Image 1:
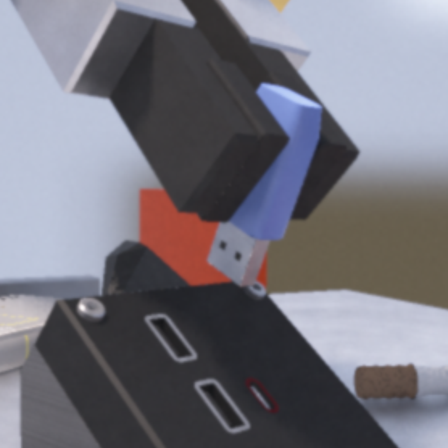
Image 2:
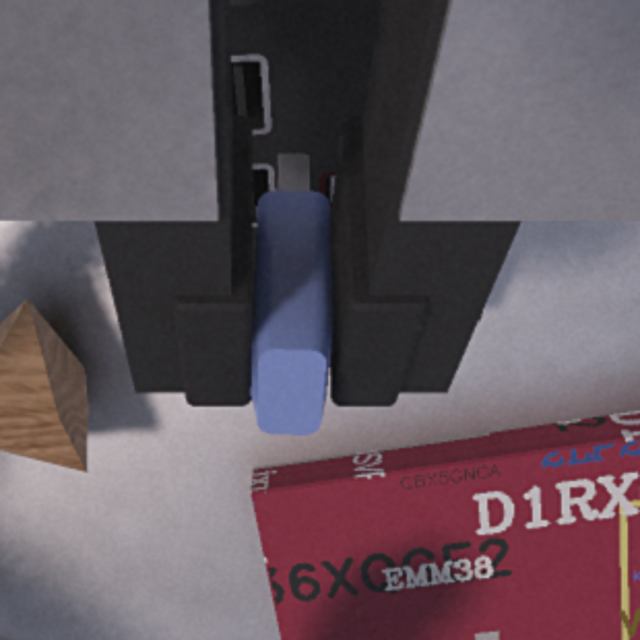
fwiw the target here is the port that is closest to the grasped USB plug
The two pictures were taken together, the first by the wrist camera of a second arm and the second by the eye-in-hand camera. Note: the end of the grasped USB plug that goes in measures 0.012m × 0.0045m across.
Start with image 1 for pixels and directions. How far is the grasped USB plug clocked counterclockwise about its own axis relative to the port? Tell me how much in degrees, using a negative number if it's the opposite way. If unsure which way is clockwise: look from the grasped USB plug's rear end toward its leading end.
-4
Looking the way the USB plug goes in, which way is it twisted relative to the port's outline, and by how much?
Clockwise, 4°
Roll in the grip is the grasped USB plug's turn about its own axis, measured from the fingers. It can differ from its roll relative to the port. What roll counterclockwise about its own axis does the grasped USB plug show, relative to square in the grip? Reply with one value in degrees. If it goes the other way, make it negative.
-1
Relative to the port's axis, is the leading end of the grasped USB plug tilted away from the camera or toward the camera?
Toward
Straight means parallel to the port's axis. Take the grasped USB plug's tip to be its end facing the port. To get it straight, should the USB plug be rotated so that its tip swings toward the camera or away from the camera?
Away from the camera
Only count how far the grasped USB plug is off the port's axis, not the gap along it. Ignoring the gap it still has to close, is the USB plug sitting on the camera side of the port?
No
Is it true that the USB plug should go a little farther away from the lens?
No
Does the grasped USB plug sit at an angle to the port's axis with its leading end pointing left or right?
Right
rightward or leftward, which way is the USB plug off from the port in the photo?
rightward
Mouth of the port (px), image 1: (170, 337)
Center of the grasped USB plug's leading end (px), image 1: (229, 273)
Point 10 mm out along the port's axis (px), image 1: (189, 306)
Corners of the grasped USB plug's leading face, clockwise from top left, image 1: (206, 261), (220, 261), (254, 286), (239, 286)
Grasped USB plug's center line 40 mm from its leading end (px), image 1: (289, 100)
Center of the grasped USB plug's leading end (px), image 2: (292, 192)
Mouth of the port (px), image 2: (246, 96)
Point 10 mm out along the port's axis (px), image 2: (244, 147)
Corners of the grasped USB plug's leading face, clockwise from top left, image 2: (277, 152), (310, 153), (305, 230), (274, 229)
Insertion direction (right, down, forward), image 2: [0.03, -0.91, 0.42]
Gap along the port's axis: 19.0 mm
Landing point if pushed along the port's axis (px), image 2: (293, 94)
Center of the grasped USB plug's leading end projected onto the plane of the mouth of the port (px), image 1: (192, 333)
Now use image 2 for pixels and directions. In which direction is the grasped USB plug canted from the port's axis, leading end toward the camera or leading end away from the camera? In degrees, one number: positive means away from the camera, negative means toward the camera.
15
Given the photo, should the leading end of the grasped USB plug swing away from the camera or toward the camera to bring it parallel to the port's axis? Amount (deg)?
Toward, 15°
